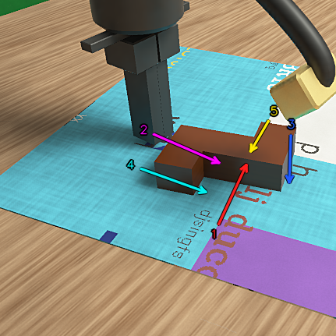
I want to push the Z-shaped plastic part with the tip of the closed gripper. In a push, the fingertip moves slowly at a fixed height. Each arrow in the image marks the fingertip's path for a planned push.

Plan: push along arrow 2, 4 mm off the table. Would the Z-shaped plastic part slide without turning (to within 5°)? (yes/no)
yes
